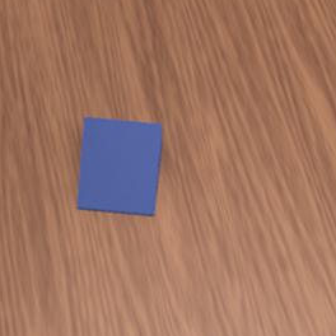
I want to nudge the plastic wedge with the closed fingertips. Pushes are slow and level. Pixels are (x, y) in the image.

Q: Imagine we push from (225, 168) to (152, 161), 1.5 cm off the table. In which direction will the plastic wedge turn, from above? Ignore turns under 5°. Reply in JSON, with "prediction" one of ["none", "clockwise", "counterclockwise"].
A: {"prediction": "none"}
